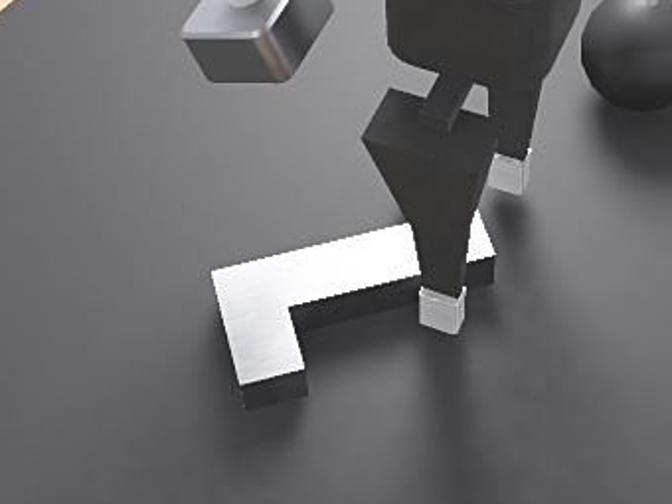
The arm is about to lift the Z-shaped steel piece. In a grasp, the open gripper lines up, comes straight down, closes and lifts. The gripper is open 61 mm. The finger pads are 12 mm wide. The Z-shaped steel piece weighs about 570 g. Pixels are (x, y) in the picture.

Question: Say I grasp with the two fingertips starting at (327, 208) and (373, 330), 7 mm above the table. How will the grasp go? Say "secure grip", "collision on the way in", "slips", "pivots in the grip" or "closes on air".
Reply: secure grip
